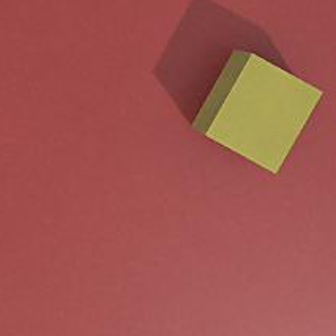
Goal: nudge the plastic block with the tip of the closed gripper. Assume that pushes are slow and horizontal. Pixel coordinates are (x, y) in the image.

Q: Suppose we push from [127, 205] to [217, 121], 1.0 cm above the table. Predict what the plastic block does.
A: It slides, and turns clockwise by about 30° (seen from above).
